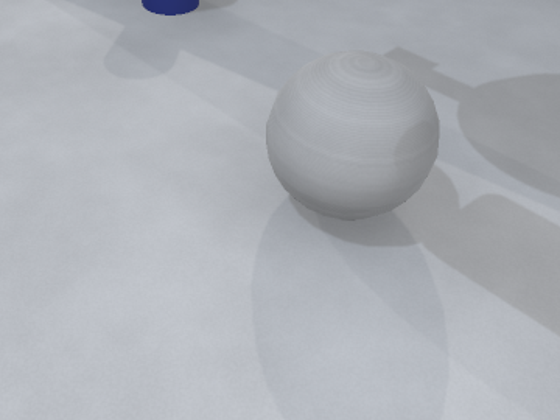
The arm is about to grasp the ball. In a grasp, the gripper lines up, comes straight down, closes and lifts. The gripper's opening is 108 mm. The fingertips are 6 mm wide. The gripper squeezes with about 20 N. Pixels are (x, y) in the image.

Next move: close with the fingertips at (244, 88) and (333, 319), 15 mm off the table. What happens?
A finger catches its edge, and pushes it aside.
